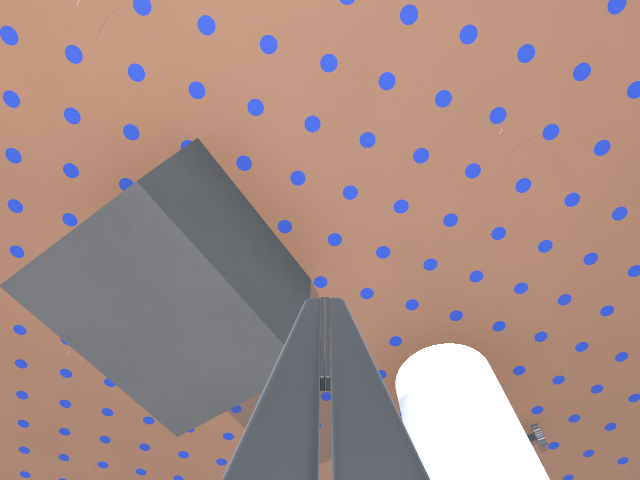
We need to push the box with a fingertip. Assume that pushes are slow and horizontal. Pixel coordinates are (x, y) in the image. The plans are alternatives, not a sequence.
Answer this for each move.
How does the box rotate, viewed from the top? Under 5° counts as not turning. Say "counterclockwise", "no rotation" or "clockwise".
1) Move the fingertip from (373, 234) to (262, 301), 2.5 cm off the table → clockwise
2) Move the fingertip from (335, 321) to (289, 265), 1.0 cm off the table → counterclockwise
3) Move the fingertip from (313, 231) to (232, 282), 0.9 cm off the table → clockwise
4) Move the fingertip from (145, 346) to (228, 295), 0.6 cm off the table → counterclockwise
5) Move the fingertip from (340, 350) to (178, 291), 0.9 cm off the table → clockwise
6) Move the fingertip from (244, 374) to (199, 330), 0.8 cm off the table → clockwise
